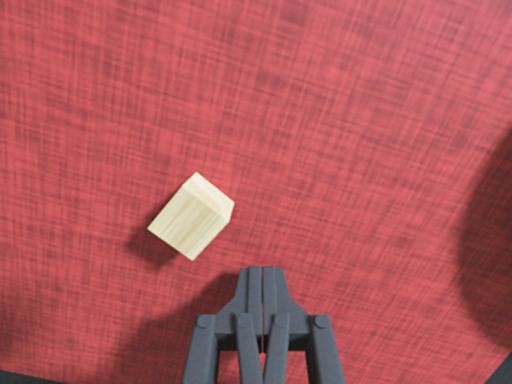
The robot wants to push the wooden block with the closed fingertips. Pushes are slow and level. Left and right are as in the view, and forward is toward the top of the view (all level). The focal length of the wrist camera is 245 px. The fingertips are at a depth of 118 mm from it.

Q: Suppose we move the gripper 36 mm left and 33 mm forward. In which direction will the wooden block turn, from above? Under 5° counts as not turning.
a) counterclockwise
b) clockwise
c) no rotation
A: b

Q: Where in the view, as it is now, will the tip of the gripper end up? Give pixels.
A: (181, 216)
